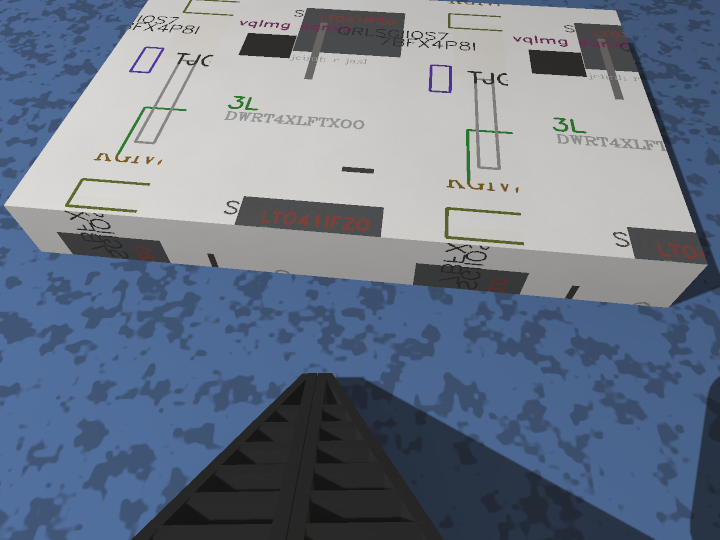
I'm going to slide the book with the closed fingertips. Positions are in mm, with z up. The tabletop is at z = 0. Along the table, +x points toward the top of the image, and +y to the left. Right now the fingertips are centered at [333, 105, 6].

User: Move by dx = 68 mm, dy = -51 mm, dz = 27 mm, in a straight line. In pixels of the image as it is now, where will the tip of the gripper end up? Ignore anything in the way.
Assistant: [498, 130]

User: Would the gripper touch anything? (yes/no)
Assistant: yes
